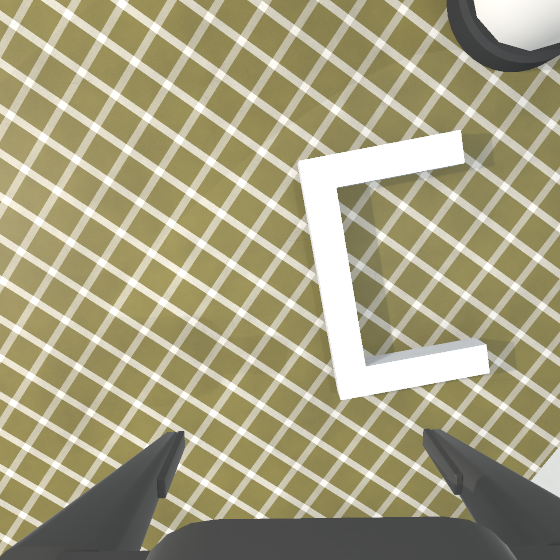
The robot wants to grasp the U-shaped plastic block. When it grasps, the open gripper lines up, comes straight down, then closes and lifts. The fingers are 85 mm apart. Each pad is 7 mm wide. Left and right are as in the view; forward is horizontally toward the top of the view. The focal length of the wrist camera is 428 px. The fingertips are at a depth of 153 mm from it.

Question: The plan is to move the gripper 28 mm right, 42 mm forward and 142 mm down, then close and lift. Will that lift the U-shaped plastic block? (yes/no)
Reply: yes

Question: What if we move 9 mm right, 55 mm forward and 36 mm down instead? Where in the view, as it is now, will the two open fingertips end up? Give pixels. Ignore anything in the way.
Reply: (218, 273) and (420, 272)

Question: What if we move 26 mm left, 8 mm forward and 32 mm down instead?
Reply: (137, 382) and (336, 381)

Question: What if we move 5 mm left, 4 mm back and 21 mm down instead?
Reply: (182, 420) and (391, 418)

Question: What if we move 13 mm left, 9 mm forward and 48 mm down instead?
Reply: (178, 367) and (361, 366)

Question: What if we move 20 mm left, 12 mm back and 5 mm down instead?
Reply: (134, 462) and (363, 460)

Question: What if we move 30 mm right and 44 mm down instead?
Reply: (271, 388) and (455, 387)
